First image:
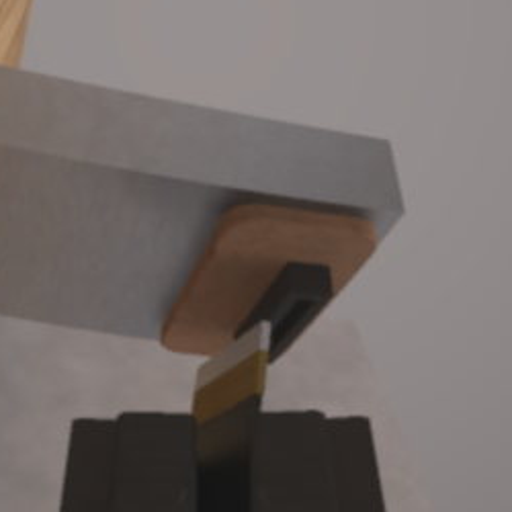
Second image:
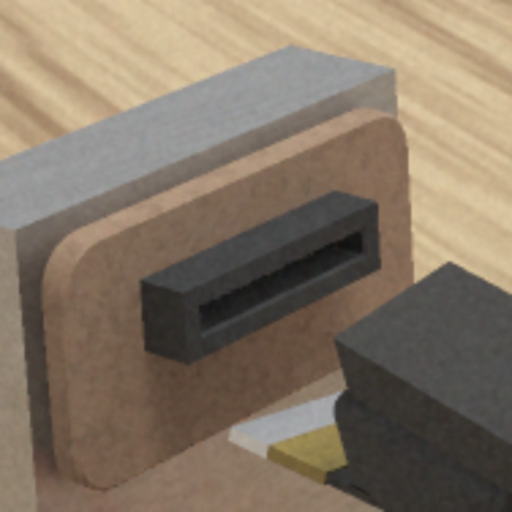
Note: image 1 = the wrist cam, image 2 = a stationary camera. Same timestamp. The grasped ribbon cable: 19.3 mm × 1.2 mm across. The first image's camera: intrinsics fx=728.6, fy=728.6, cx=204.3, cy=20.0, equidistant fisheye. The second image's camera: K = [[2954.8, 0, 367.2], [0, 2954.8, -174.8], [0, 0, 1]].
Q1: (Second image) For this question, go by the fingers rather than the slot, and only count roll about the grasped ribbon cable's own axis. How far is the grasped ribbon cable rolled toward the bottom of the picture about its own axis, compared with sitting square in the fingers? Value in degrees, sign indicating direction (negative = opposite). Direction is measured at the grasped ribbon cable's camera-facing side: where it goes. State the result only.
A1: -25.6

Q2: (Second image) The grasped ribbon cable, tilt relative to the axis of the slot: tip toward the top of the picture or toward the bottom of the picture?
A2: up

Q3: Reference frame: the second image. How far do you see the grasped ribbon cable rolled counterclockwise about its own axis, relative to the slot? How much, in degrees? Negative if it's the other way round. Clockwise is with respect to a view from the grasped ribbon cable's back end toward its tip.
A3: -9.9

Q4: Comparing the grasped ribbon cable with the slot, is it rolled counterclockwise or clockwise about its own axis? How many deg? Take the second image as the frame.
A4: 9.9° clockwise

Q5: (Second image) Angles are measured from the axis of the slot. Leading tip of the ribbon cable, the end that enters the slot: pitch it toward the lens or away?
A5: Away

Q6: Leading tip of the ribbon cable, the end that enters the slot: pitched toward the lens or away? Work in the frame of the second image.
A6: Toward the lens
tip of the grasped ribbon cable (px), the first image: [231, 347]
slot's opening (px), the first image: [280, 332]
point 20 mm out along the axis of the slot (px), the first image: [287, 460]
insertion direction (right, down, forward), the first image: [0.00, -0.64, 0.76]
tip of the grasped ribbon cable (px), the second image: [305, 409]
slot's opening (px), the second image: [285, 280]
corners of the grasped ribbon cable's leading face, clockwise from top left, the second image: [231, 427], [377, 379], [375, 392], [228, 440]
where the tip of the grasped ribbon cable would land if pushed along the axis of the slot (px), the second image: [259, 394]
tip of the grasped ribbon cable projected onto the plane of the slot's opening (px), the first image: [230, 314]
